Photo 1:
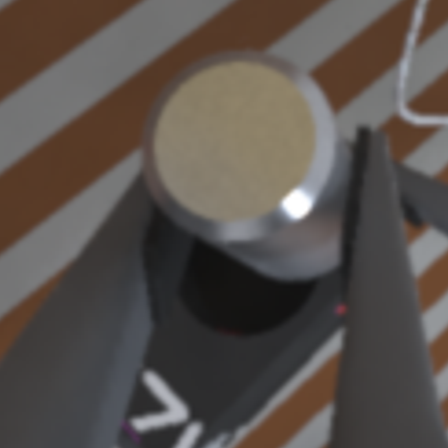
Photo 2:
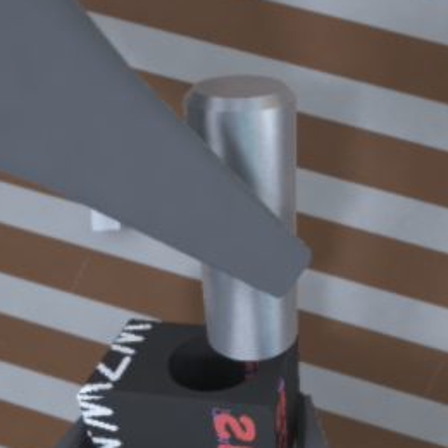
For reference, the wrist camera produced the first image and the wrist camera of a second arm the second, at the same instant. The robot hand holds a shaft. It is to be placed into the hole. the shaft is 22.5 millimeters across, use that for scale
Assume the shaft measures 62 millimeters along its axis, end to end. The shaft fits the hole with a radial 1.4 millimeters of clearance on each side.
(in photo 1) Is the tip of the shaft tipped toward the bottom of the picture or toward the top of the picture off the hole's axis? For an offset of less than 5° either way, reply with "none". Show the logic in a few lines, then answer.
Tip at (298, 208)
50 mm back along its center line: (251, 158)
If it were straight, that would be at (246, 167)
The difference has a component of 9.6 px toward the top of the picture
At about 8.09 px/mm, that's 9.6 / 8.09 = 1.2 mm
Its tail end leans asin(1.2 / 50) = 1° that way, so its tip points toward the bottom of the picture
Answer: none
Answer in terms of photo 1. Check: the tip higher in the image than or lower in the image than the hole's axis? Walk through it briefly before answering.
Tip at (298, 208), hole at (246, 257)
Gap along the axis ≈ 9.9 mm
Pushed straight in, it lands at (306, 215)
Its miss has a component of 42.9 px toward the top of the picture
Scale that way ≈ 6.09 px/mm
Offset = 42.9 / 6.09 = 7.0 mm
Answer: Higher
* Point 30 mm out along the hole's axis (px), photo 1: (211, 244)
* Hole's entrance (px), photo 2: (214, 360)
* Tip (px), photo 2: (252, 338)
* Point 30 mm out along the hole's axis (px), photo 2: (201, 263)
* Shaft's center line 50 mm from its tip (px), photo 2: (242, 147)
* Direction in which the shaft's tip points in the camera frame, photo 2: [0.00, 0.84, 0.54]
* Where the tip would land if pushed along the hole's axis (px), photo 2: (255, 368)
